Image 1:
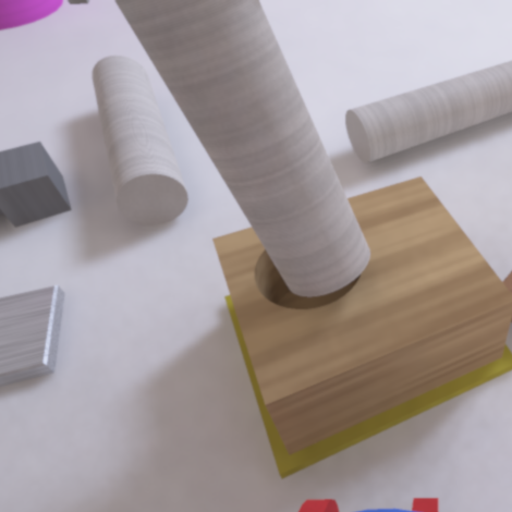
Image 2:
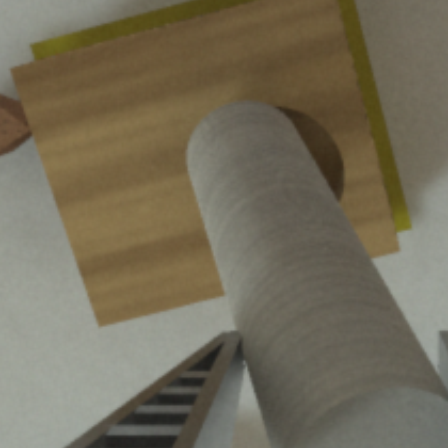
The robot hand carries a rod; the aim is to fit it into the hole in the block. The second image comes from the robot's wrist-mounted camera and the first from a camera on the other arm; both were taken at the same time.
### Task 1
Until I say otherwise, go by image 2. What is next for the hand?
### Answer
Tilt the rod's rear end 14° to the left and 13° toward the top of the picture, pivoting on its leading end. Shift the rod 5 mm to the right and 5 mm toward the bottom of the picture. Then push it straight in.
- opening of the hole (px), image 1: (309, 266)
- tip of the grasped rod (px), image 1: (328, 265)
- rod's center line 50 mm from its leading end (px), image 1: (214, 47)
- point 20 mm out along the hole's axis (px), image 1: (294, 204)
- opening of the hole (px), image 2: (273, 177)
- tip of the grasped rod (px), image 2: (244, 155)
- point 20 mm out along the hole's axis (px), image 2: (265, 202)
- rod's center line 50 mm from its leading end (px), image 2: (307, 300)
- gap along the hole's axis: 5 mm
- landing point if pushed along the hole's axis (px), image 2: (246, 150)
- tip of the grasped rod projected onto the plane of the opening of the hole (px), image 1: (331, 278)
